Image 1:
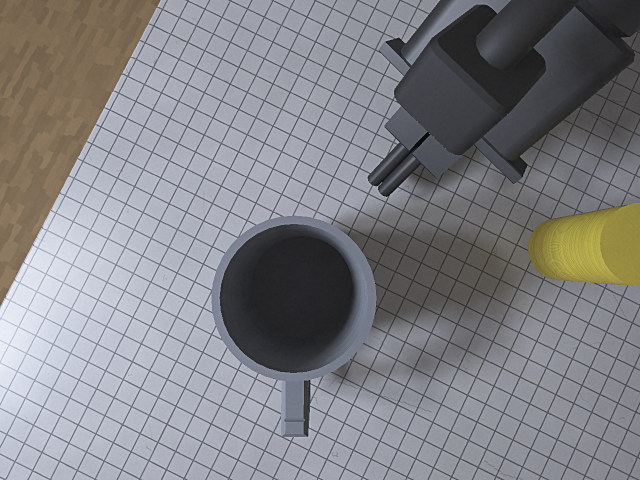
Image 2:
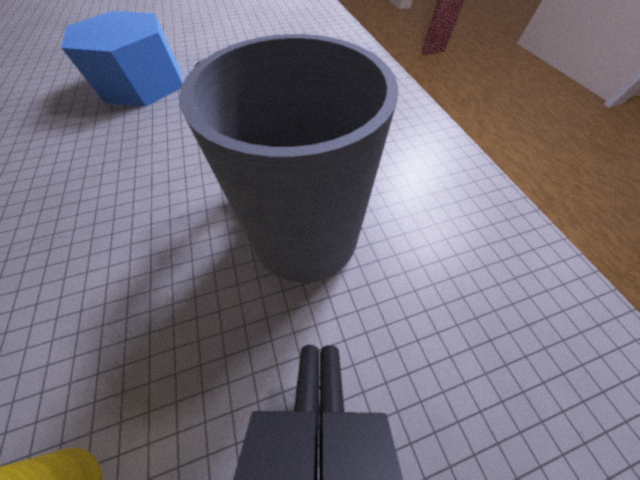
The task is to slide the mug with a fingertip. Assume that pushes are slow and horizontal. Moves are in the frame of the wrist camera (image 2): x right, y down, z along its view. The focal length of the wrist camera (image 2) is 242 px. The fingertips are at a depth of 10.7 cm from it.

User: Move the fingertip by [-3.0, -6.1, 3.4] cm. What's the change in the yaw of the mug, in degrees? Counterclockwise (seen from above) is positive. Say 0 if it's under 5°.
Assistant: -20
